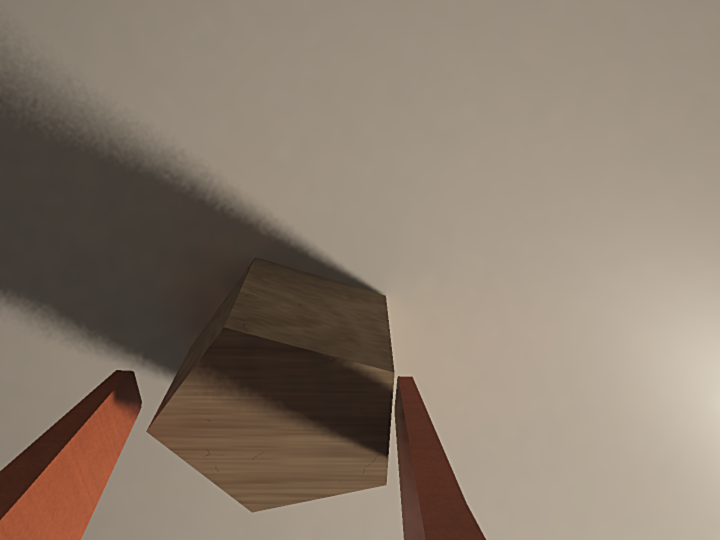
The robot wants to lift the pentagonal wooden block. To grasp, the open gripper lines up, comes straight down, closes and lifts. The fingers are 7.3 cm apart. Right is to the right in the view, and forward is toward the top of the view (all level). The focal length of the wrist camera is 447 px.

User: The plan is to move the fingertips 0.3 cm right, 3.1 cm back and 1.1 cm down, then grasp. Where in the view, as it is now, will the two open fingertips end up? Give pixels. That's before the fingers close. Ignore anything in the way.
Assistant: [183, 434] and [400, 438]

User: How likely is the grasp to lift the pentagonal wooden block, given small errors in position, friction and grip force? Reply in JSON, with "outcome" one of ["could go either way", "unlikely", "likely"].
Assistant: {"outcome": "could go either way"}
